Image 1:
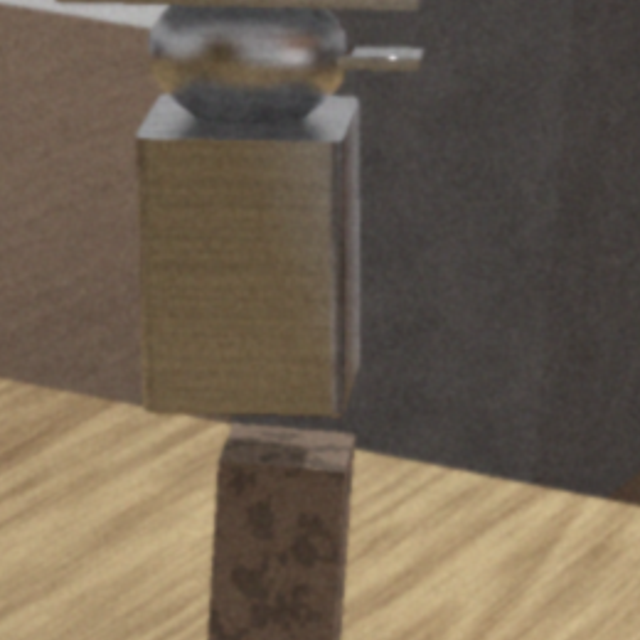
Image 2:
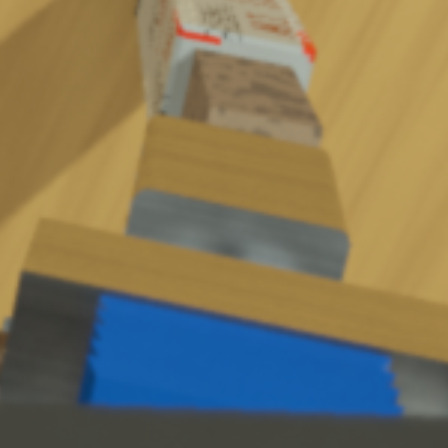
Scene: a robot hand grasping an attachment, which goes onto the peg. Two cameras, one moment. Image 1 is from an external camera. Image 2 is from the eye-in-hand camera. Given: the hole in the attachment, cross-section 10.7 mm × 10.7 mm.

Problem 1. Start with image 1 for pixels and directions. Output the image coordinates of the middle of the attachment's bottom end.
[253, 387]

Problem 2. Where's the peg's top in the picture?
[287, 447]

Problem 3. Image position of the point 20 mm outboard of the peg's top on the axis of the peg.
[302, 214]

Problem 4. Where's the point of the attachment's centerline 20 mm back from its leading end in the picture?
[250, 148]

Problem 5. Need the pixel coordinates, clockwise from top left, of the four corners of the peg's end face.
[232, 423], [355, 434], [344, 472], [217, 460]

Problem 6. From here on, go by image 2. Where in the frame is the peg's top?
[254, 172]

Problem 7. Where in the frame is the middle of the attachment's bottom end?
[221, 218]

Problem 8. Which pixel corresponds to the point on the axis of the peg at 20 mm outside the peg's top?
[278, 246]

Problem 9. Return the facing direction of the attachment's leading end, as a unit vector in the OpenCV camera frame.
[0.06, -0.18, 0.98]

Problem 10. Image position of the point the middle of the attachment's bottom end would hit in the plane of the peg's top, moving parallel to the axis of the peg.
[217, 197]

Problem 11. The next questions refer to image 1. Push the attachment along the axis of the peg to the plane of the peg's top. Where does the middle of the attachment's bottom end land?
[249, 455]

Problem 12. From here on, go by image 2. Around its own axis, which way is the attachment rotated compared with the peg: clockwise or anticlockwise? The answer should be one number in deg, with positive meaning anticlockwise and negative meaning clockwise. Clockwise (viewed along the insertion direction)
0.1

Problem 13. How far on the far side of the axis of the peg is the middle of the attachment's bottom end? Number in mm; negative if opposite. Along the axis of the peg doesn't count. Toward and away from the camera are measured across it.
1.4

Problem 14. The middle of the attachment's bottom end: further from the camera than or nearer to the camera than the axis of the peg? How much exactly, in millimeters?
1.4 mm further

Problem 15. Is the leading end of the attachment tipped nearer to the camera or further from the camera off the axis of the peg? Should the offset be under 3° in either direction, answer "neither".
neither

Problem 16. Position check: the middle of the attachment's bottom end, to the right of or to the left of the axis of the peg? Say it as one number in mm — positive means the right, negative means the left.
-3.9

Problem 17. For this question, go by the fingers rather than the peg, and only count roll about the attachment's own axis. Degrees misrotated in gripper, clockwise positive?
+11.1°

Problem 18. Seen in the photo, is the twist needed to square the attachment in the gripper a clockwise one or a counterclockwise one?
It's a counterclockwise twist.

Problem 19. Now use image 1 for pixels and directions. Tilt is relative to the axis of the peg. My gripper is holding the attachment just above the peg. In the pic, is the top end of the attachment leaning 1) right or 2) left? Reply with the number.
2

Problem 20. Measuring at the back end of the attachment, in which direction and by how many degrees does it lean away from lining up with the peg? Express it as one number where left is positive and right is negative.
+4.2°
